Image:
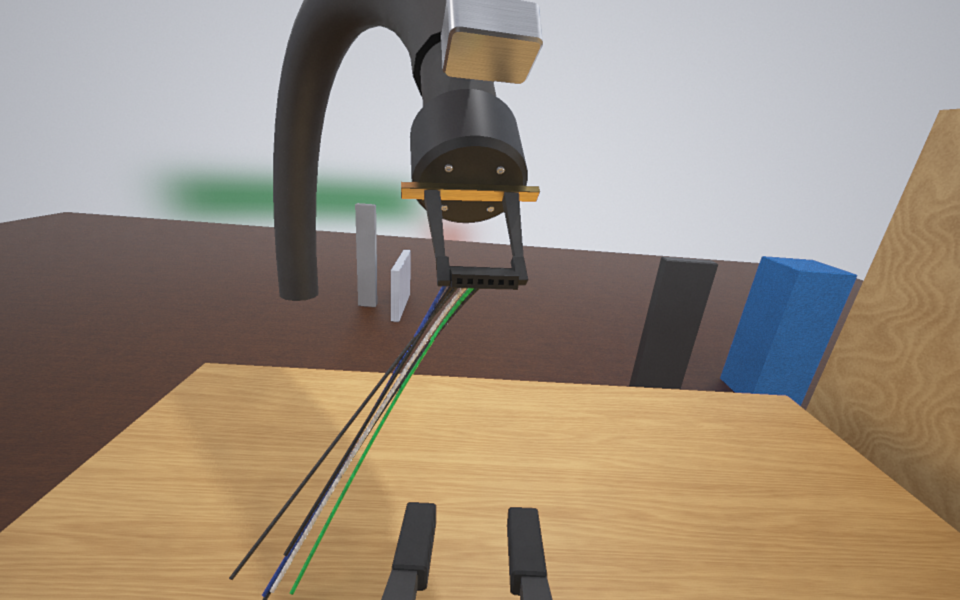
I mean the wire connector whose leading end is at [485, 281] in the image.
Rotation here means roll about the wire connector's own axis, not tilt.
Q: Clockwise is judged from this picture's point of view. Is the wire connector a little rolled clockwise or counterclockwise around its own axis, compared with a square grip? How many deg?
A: clockwise, 2.1°
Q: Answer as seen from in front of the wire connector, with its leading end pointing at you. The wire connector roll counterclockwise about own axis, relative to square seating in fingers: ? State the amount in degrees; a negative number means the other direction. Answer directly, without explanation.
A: -2.1
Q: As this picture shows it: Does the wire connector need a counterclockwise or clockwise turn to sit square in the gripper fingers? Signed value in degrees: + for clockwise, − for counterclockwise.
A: -2.1
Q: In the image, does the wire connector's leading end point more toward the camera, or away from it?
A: toward
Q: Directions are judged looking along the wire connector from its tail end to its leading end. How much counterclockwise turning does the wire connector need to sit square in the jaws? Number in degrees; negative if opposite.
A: -2.1
